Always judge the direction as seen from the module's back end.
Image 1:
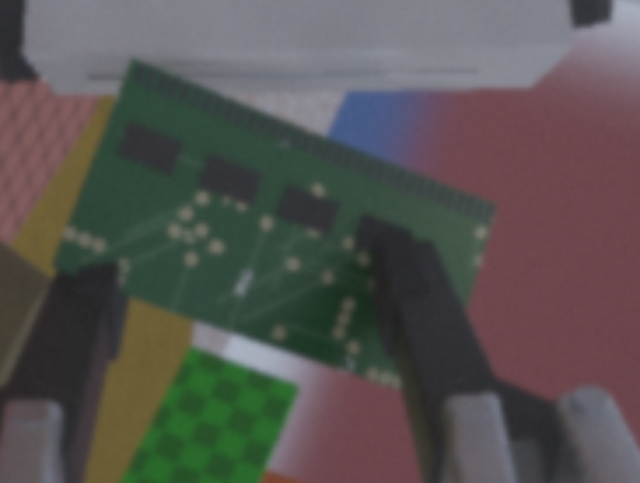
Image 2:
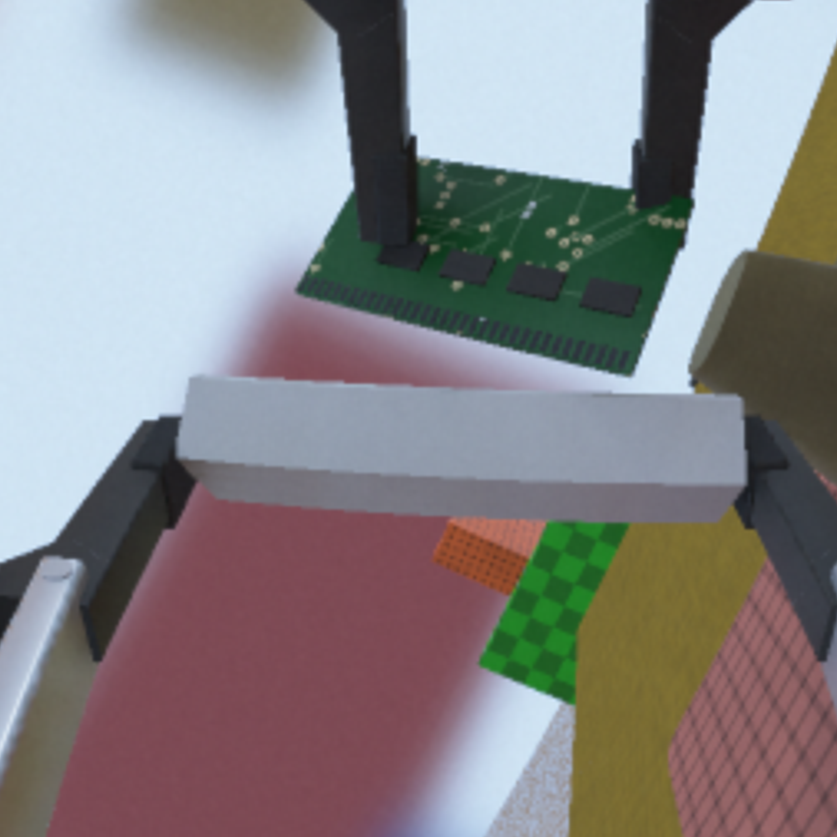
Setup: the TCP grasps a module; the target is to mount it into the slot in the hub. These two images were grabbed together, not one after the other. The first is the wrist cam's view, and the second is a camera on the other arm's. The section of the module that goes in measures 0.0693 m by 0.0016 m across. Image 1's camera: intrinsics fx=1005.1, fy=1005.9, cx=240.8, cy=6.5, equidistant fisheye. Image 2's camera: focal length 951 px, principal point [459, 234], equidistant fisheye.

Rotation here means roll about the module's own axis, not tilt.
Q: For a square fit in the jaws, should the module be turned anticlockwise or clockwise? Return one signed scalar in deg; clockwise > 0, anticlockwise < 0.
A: -16

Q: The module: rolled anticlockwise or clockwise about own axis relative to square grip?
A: clockwise
